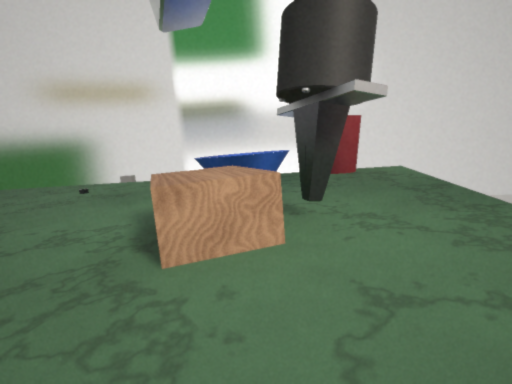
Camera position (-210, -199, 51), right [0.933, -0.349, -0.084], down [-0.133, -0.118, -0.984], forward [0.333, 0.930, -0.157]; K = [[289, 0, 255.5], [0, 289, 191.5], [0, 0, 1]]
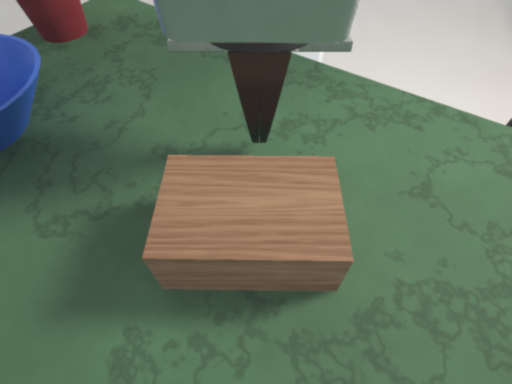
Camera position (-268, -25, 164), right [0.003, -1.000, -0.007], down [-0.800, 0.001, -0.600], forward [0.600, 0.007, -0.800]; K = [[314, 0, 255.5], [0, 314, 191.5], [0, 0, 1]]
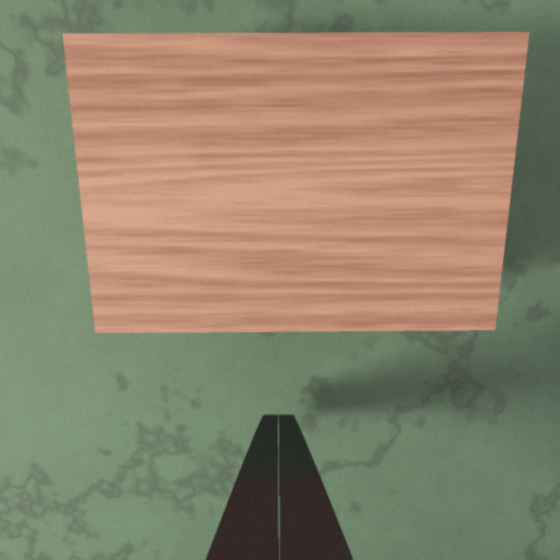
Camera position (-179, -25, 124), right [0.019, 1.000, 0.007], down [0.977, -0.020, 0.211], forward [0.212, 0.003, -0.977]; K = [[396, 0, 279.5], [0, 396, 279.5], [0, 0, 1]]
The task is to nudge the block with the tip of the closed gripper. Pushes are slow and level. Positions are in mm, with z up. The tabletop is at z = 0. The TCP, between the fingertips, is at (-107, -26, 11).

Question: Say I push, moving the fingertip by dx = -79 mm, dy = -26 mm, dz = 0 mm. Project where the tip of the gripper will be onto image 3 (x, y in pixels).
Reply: (177, 170)

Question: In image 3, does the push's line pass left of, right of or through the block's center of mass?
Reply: Left of it

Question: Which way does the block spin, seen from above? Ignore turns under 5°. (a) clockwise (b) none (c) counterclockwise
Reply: a

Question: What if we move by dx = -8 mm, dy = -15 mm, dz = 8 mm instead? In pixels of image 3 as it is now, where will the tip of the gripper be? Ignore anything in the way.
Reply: (228, 416)

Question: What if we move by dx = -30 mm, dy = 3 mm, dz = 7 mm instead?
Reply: (287, 343)
